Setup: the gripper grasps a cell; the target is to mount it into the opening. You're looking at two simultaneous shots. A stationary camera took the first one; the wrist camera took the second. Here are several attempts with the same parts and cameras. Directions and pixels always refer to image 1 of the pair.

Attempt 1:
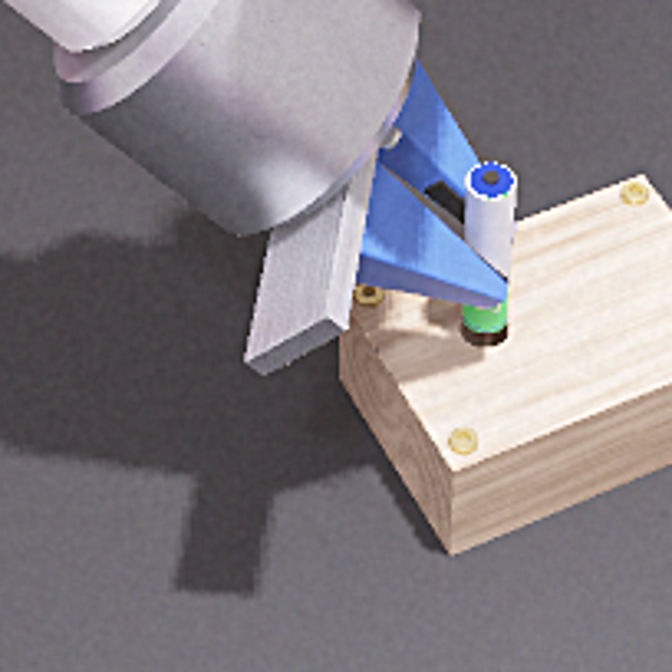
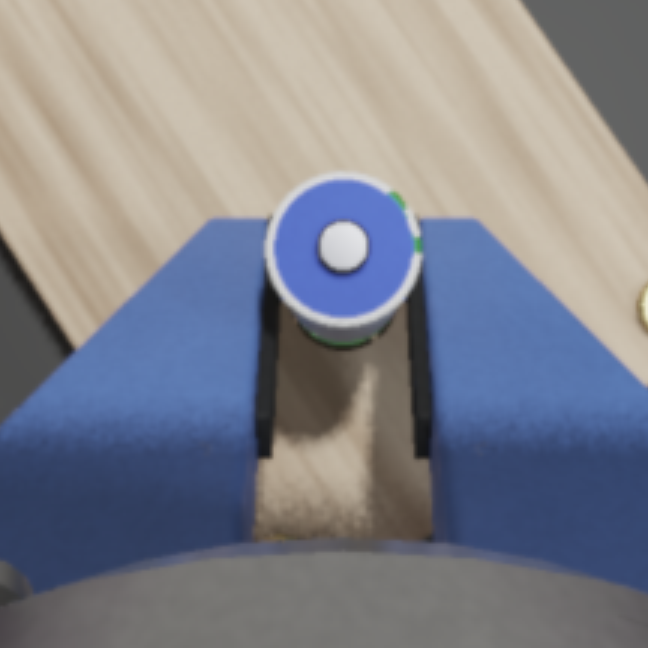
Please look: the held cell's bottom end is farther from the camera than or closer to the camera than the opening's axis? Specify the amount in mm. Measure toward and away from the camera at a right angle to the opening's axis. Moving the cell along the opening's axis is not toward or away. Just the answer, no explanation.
0.0 mm
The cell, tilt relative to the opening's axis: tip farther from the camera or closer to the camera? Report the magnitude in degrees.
0 degrees
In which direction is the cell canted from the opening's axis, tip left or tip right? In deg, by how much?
0 degrees

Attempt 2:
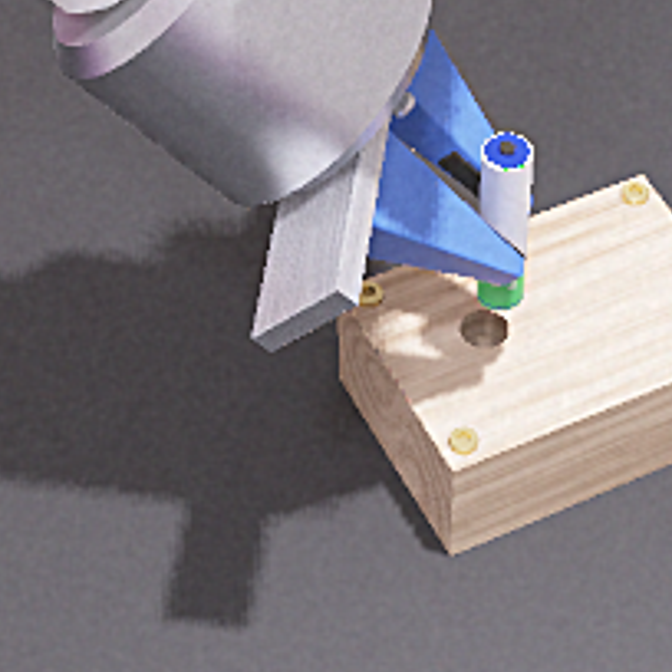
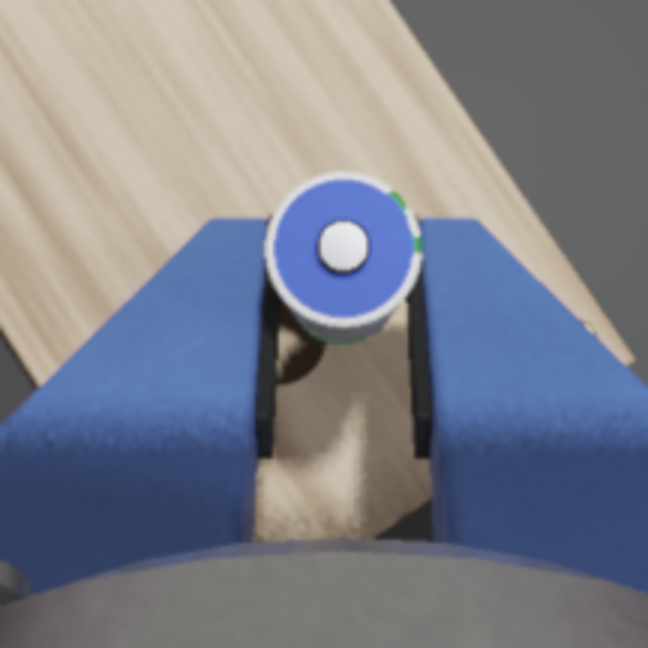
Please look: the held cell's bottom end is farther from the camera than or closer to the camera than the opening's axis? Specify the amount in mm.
closer, 7.7 mm
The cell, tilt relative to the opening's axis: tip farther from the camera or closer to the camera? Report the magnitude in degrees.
0 degrees
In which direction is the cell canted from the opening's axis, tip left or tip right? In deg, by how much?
0 degrees

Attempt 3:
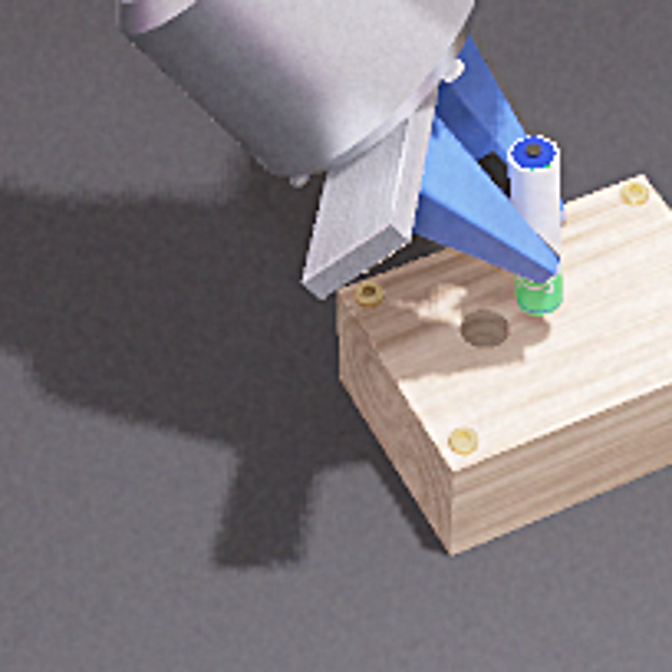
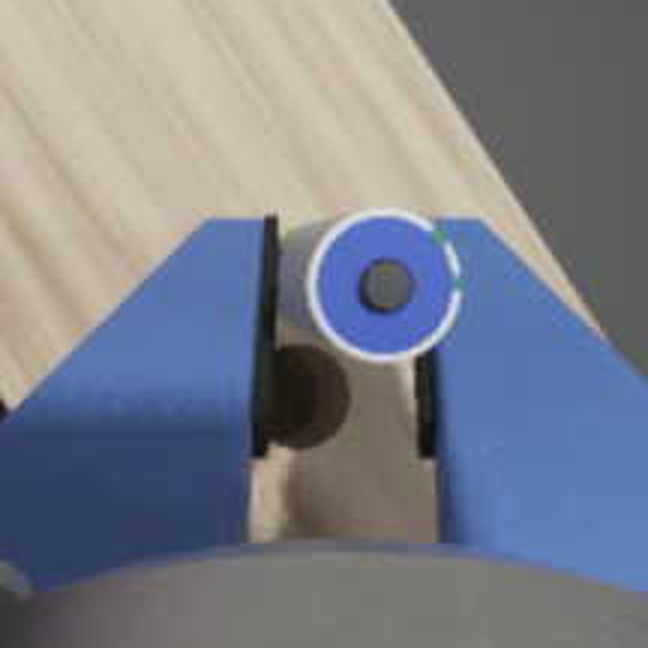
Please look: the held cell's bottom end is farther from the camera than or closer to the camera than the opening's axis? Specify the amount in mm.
closer, 0.6 mm
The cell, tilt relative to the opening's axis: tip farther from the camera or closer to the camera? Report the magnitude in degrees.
closer, 3 degrees
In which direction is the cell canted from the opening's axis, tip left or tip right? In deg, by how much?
right, 5 degrees

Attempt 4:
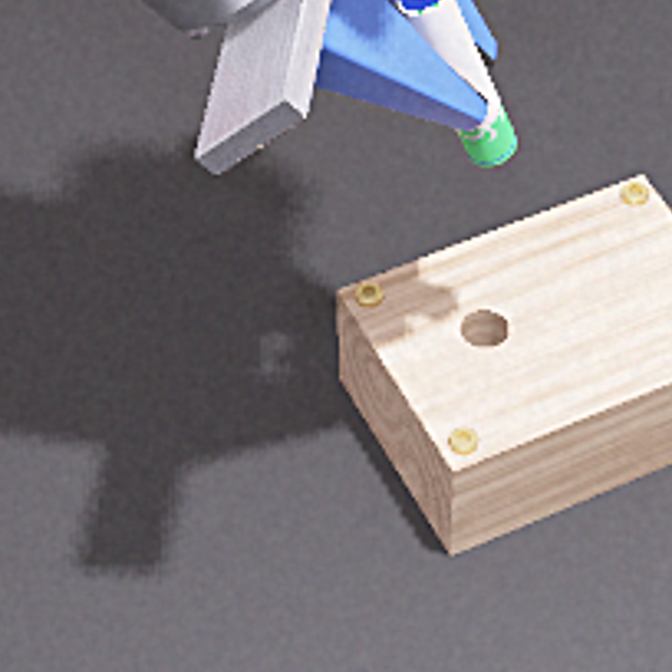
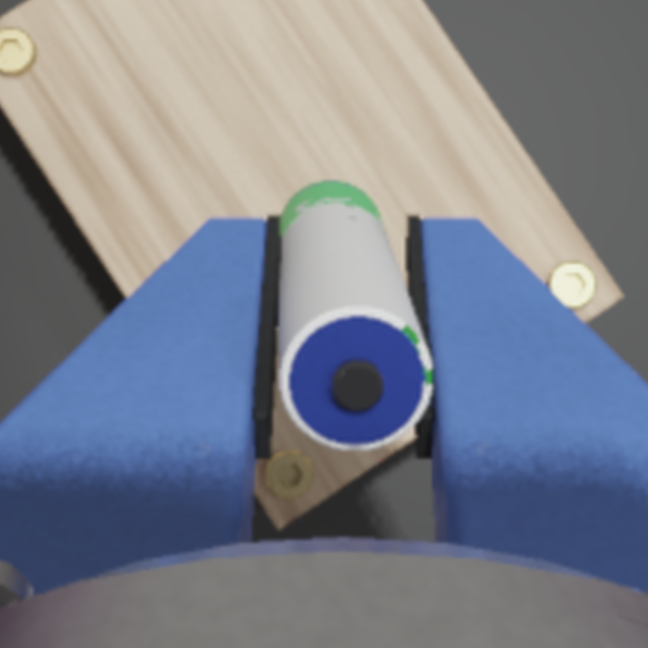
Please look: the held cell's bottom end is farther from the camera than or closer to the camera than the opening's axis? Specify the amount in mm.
farther, 1.6 mm
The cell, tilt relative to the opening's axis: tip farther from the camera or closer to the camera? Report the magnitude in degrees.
0 degrees
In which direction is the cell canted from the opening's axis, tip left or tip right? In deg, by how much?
right, 20 degrees

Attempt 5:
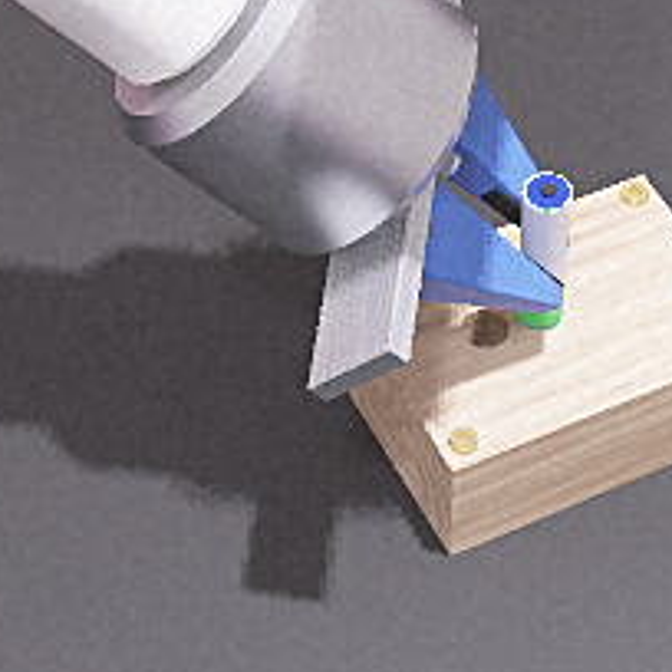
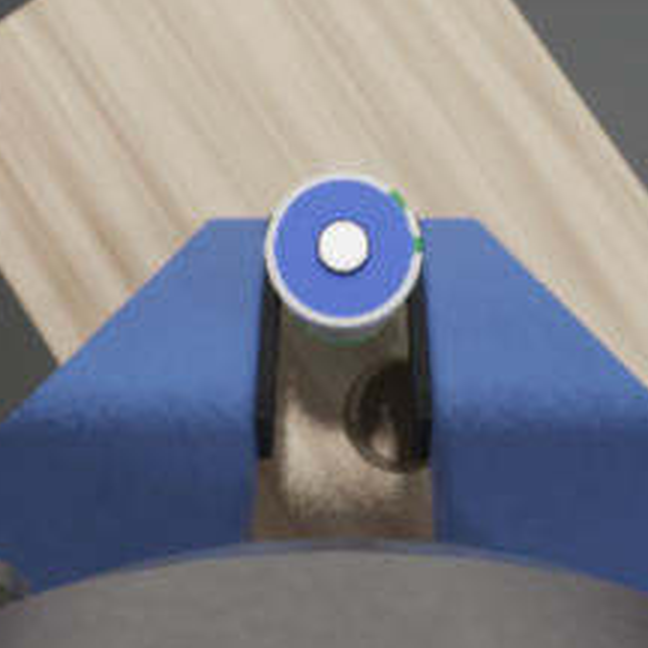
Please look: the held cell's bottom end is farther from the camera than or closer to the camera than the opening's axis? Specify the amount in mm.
farther, 4.9 mm
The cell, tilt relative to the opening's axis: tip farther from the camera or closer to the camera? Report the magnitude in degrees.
farther, 5 degrees
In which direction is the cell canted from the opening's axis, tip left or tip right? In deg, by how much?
0 degrees
